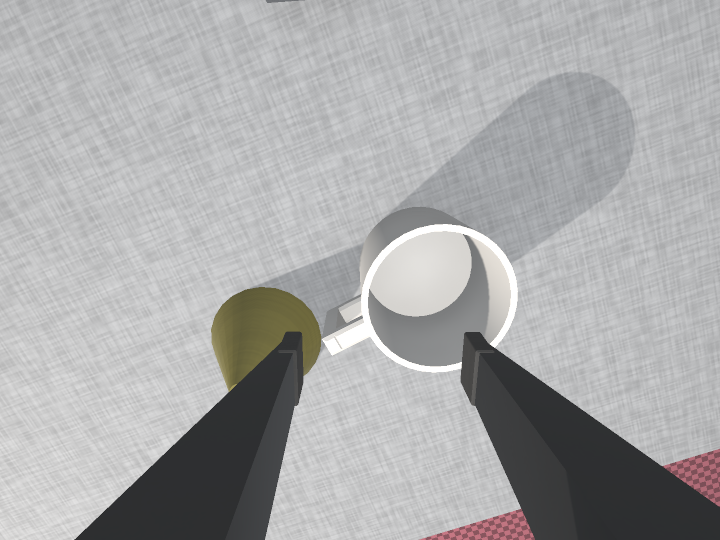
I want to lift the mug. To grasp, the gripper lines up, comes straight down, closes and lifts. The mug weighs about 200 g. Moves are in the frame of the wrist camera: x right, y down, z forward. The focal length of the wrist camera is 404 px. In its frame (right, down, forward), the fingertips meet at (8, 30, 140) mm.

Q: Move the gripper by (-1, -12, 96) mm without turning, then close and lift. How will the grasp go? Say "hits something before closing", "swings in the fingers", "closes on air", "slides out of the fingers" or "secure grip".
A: secure grip

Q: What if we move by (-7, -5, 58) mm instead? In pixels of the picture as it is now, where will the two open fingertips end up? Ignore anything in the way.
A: (306, 321) and (418, 321)

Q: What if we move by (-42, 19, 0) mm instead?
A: (182, 411) and (342, 411)

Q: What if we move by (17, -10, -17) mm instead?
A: (350, 337) and (530, 337)

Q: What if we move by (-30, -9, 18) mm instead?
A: (232, 325) and (373, 325)

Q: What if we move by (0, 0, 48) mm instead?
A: (317, 334) and (435, 335)

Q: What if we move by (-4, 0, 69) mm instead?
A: (314, 328) and (420, 328)

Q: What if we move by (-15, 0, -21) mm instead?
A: (241, 372) and (428, 372)
